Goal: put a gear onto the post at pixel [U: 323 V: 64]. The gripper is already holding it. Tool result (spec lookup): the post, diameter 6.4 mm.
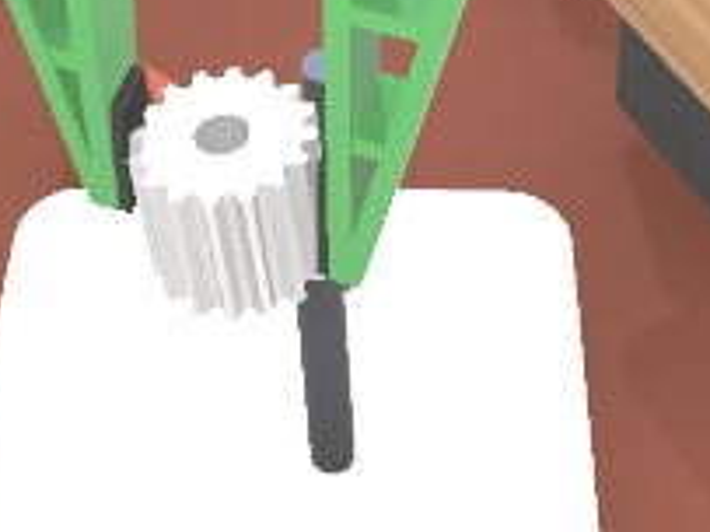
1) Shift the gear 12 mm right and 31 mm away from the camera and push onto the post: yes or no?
No. Swing the gear's upper end 3.3 deg right and 4.5 deg toward the camera, pivoting on its leading end. Then make that move, and guide it straight on.
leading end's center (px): (243, 248)
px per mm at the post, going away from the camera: 5.4
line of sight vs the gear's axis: 43.9 deg
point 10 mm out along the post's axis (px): (319, 11)
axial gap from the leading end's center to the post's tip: 1 mm
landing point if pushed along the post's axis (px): (244, 254)
